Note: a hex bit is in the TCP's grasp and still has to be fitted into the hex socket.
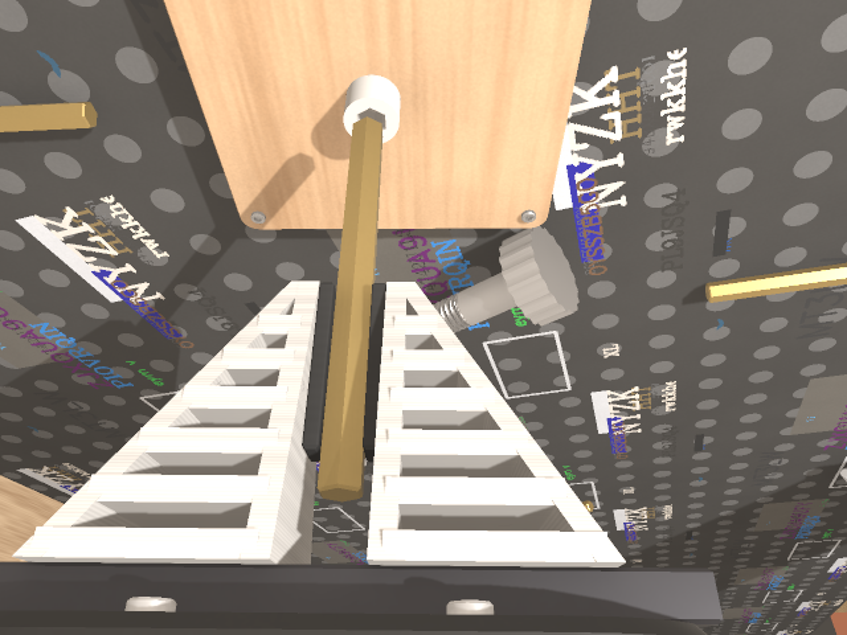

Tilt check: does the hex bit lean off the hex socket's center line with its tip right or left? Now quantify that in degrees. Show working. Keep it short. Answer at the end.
Tip at (368, 128)
50 mm back along its center line: (353, 326)
If it were straight, that would be at (349, 322)
The difference has a component of 4.0 px right
At about 6.11 px/mm, that's 4.0 / 6.11 = 0.7 mm
Its rear end leans asin(0.7 / 50) = 1° that way, so its tip points left
=> 1 degree left
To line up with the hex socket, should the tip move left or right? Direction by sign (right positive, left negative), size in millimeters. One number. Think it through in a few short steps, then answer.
Tip at (368, 128), hex socket at (371, 121)
Gap along the axis ≈ 7.8 mm
Pushed straight in, it lands at (370, 106)
Its miss has a component of 2.5 px left
Scale that way ≈ 4.57 px/mm
Offset = 2.5 / 4.57 = 0.5 mm
=> +0.5
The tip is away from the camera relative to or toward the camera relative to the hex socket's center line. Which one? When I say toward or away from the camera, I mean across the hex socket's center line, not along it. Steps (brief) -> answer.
Tip at (368, 128), hex socket at (371, 121)
Gap along the axis ≈ 7.8 mm
Pushed straight in, it lands at (370, 106)
Its miss has a component of 15.3 px toward the camera
Scale that way ≈ 3.82 px/mm
Offset = 15.3 / 3.82 = 4.0 mm
=> Toward
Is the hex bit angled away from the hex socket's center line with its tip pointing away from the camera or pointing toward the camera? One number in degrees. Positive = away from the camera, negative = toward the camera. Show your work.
If it were straight, the hex bit would be seen about 38° from end-on
It's seen about 39° from end-on
Its rear end leans 39 - 38 = 1° away from the camera, so its tip points toward the camera
=> -1
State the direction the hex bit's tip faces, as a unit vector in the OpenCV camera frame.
[0.00, -0.83, 0.56]
